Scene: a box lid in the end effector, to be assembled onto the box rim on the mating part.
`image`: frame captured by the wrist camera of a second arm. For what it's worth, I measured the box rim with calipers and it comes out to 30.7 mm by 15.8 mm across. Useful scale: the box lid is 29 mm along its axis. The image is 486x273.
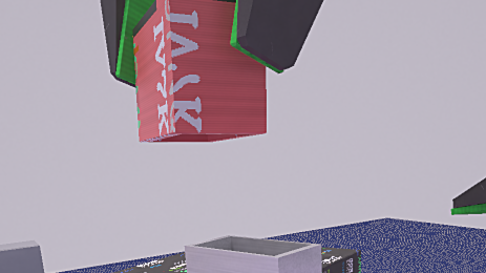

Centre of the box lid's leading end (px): (196,138)
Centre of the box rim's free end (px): (249,245)
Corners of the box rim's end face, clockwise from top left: (184,245), (228,235), (321,244), (277,257)
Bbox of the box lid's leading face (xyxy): [139, 133, 266, 142]
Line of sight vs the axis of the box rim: 79°

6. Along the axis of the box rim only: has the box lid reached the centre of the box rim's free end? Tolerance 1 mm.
No
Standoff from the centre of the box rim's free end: 26.0 mm
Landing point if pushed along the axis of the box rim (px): (205,240)

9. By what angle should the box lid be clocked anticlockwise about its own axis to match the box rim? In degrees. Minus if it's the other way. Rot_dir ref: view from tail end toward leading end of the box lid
+23

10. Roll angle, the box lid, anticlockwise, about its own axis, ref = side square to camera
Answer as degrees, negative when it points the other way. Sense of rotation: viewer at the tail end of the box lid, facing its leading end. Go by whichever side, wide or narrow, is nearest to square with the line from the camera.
+18

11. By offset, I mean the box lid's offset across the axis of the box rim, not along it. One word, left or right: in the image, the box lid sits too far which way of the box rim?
left

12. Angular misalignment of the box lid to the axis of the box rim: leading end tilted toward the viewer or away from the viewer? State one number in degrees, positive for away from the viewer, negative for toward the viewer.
-2

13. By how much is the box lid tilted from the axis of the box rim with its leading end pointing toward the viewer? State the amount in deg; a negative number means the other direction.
+2

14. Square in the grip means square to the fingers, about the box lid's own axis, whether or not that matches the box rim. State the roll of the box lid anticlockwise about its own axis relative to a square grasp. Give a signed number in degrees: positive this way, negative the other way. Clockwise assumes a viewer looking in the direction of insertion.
-23

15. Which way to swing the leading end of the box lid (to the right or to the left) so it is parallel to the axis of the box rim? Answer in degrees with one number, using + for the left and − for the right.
-3

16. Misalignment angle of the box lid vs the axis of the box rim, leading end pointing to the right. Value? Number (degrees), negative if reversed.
-3

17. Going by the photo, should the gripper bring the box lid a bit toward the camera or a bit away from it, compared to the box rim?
A bit toward the camera, 11.4 mm.

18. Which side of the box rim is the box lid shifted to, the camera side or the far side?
The far side, 11.4 mm.
